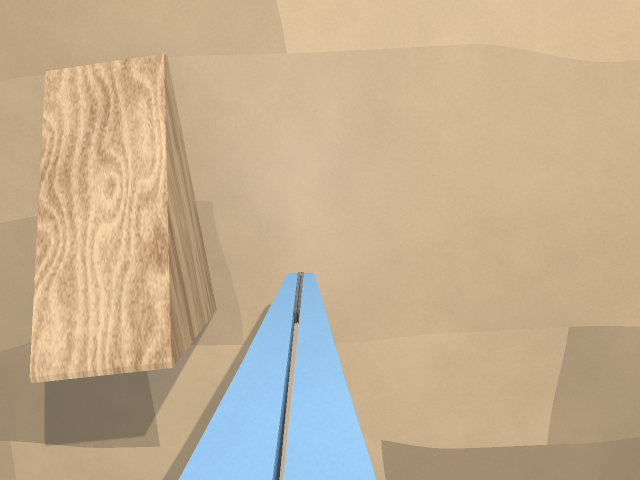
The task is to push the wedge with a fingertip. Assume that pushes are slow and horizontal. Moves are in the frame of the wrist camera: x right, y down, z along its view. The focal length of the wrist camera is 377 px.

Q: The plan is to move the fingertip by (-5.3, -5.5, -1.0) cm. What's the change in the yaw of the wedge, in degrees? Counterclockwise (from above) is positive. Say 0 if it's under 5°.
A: 12
